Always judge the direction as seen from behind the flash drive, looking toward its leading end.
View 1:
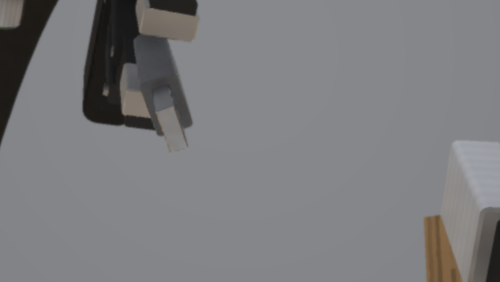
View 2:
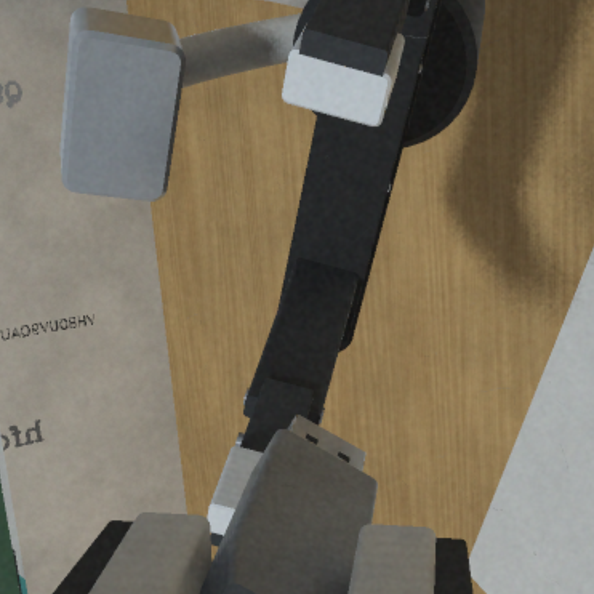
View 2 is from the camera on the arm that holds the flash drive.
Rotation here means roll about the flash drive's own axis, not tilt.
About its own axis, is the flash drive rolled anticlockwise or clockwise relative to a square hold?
Clockwise
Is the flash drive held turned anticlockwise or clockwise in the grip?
Clockwise
